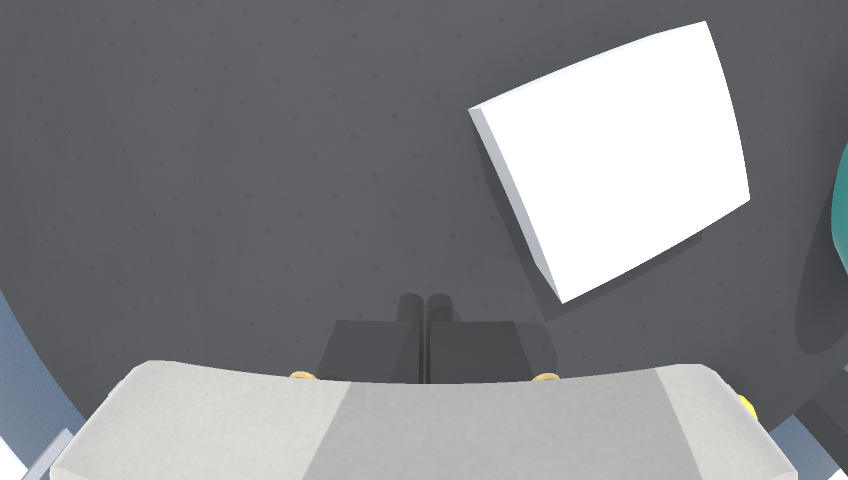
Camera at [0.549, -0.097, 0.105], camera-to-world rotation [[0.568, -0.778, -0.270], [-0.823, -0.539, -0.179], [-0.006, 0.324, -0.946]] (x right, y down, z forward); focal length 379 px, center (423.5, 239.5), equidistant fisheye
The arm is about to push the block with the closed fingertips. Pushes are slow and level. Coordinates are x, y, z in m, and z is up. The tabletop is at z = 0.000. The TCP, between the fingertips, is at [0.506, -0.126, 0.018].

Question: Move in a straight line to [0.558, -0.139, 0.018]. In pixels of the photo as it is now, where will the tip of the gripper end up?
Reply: [586, 189]

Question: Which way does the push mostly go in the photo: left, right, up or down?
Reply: right

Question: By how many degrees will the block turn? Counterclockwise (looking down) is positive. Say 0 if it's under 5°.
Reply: 0

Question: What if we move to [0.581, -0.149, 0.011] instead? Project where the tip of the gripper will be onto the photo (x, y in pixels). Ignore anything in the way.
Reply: [646, 142]
